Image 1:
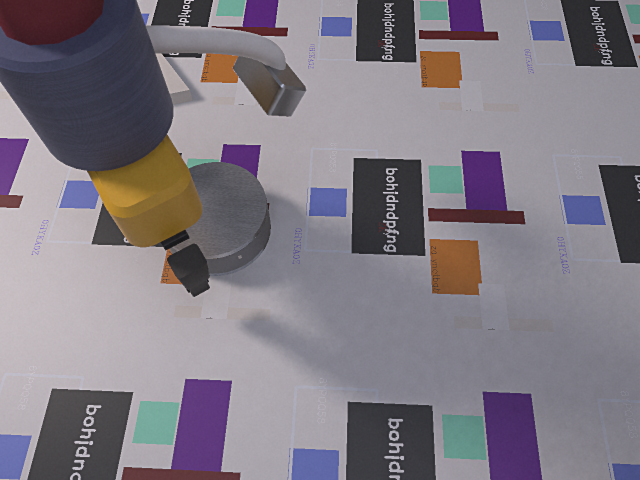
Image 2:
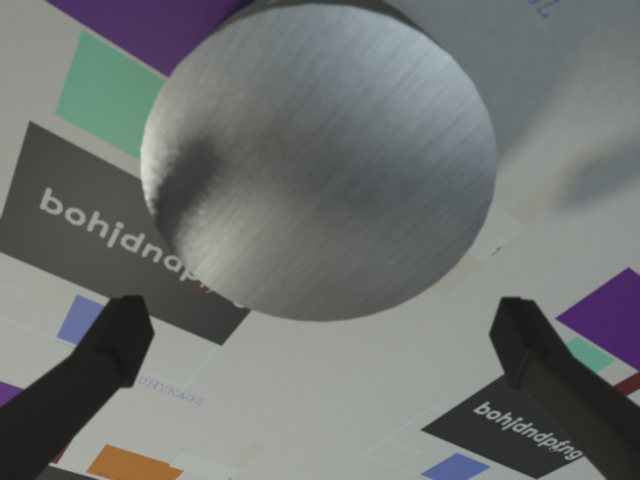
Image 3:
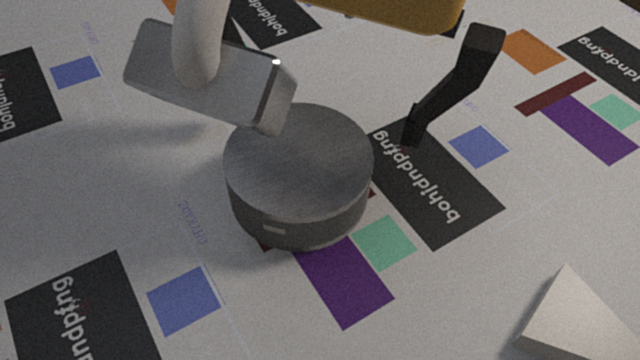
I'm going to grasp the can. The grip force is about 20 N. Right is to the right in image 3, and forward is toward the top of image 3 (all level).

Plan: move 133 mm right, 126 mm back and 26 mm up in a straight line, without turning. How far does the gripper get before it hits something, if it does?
All the way
